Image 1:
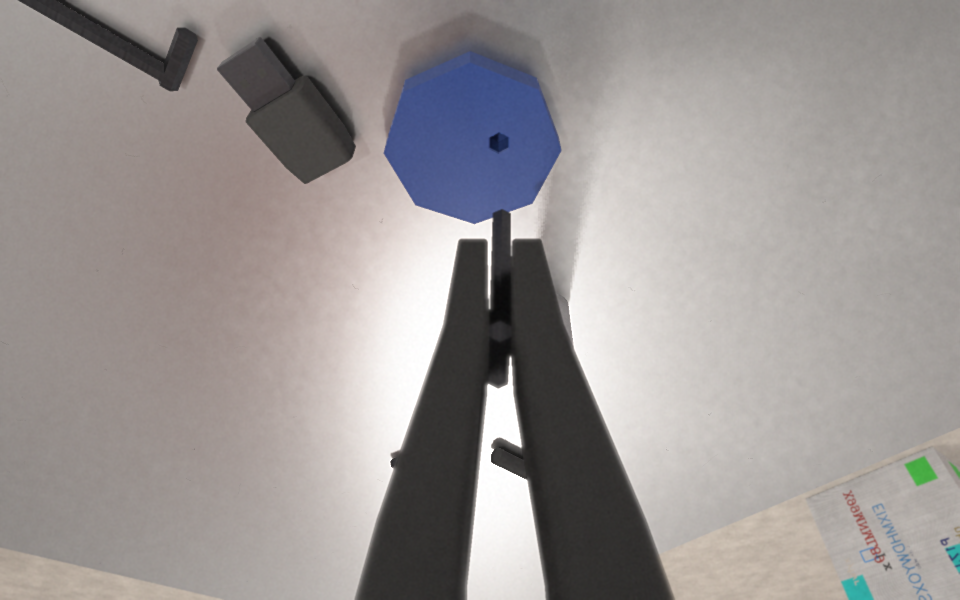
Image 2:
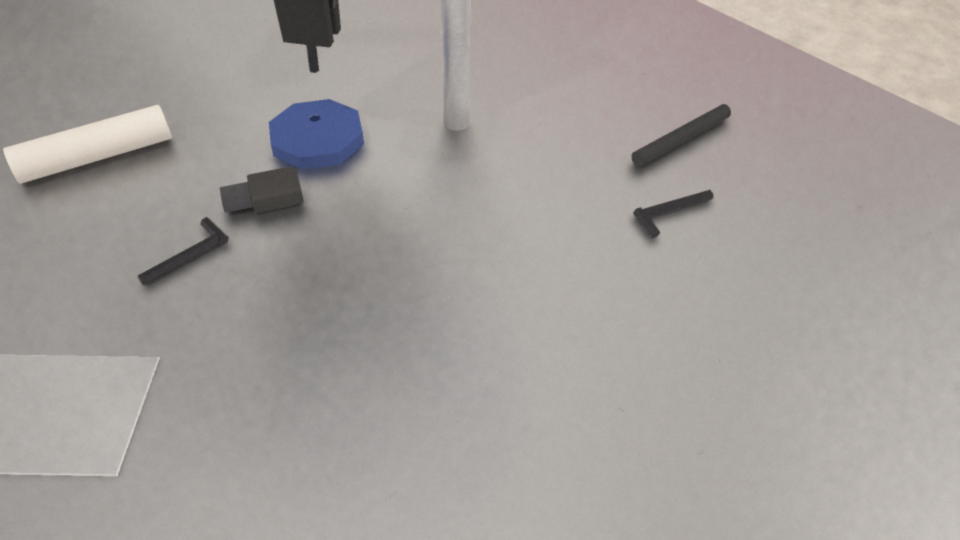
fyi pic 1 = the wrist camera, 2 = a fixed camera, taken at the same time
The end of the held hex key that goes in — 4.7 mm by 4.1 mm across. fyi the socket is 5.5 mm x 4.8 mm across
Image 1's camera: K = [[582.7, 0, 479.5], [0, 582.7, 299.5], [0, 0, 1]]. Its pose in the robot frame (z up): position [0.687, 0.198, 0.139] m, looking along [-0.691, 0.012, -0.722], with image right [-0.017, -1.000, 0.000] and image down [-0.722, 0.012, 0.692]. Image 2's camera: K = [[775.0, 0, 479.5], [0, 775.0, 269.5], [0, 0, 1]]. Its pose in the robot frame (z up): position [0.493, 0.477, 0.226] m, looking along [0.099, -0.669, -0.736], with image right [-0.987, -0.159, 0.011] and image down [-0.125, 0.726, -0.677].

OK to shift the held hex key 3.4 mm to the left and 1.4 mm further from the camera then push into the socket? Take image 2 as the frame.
No. Swing the held hex key's rear end 2° to the left and 3° further from the camera, pivoting on its tip. Then make that move, and slide it straight in.
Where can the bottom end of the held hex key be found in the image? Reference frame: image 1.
(501, 216)
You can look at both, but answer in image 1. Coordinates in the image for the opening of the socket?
(498, 143)
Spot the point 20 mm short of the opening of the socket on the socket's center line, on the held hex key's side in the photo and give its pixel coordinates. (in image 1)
(501, 187)
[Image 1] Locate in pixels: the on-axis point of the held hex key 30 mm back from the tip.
(500, 318)
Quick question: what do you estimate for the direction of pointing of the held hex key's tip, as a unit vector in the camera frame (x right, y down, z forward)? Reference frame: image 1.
[0.04, -0.73, 0.68]
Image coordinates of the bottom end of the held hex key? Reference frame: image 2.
(314, 70)
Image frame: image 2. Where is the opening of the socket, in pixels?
(314, 117)
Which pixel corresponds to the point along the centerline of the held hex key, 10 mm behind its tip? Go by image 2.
(311, 51)
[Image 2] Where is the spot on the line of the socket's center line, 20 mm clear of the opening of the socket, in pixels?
(308, 81)
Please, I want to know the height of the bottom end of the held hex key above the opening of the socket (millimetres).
26.0 mm
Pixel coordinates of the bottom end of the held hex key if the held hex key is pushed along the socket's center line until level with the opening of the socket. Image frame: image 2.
(322, 118)
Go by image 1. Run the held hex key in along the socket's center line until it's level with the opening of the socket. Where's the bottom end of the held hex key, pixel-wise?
(499, 156)
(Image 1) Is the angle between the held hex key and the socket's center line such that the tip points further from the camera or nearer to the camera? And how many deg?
Nearer, 3°
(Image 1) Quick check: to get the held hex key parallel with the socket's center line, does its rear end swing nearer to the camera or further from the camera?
Nearer
